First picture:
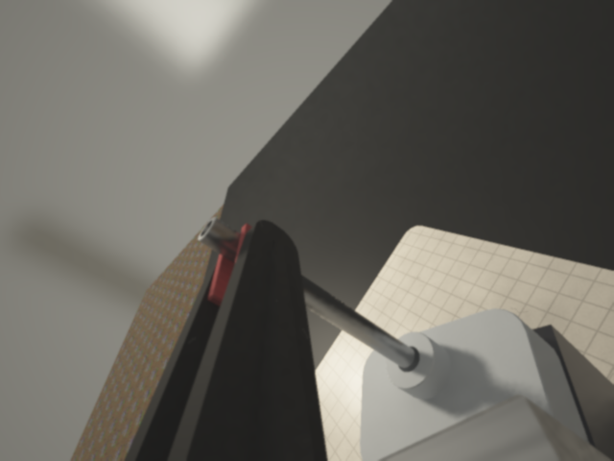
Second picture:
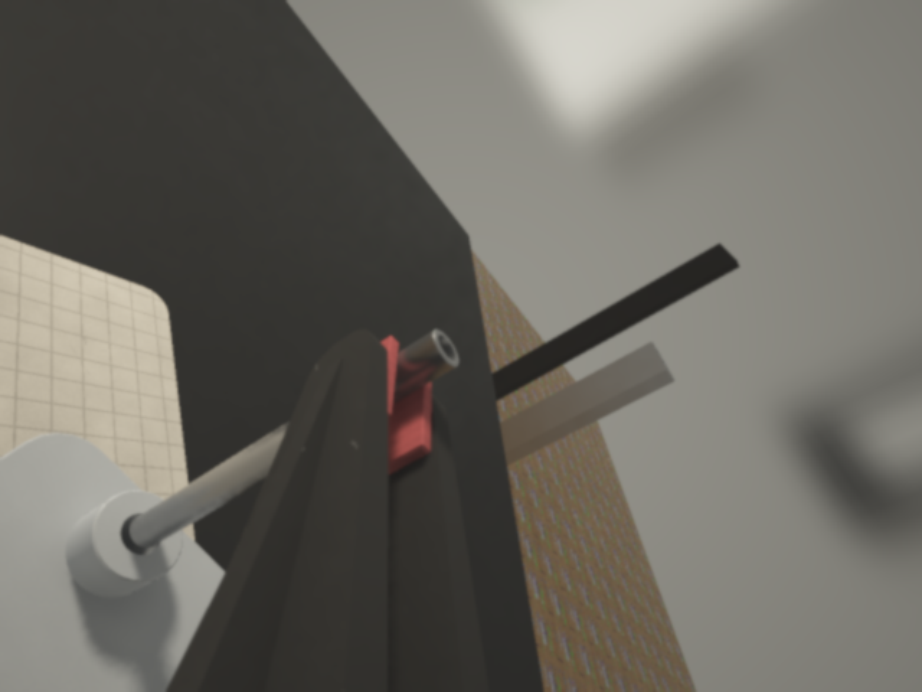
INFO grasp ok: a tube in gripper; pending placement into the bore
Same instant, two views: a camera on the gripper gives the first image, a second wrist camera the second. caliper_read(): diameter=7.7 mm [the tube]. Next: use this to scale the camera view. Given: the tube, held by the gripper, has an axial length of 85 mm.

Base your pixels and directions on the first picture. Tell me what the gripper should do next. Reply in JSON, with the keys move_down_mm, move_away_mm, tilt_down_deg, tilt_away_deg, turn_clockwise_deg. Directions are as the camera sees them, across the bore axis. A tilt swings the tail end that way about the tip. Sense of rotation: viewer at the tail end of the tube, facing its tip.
{"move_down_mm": 0.0, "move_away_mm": 0.0, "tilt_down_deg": 0, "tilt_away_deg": 0, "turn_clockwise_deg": 0}
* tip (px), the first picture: [405, 357]
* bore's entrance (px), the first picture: [408, 358]
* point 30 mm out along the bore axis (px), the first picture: [352, 322]
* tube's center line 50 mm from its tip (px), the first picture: [303, 291]
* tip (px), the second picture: [146, 530]
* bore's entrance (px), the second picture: [141, 533]
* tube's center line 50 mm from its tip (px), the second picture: [306, 433]
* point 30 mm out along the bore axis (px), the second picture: [231, 479]
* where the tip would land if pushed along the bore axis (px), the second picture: [141, 533]
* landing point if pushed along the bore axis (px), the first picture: [408, 358]
